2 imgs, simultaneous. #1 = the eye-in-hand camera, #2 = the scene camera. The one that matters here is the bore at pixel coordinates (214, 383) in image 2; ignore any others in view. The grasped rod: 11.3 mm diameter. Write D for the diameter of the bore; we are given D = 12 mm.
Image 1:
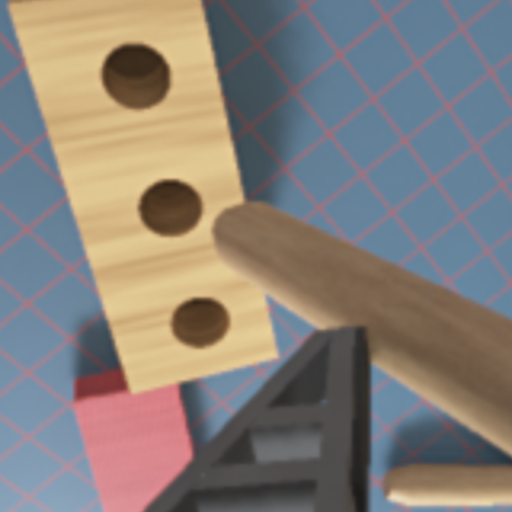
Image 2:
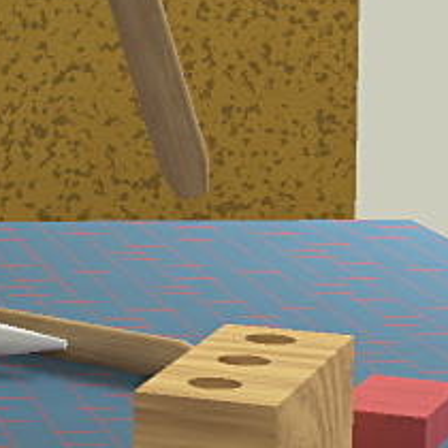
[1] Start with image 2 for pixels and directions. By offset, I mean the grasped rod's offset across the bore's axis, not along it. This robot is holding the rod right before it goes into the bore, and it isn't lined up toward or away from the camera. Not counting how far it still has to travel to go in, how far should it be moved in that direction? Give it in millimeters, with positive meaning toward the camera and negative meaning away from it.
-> +17.1 mm

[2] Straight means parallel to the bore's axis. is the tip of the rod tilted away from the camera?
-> yes

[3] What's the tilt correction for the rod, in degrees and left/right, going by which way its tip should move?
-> 17° left

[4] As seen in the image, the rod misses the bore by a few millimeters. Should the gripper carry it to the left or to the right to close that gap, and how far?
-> To the right, 5.3 mm

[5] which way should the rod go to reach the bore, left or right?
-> right
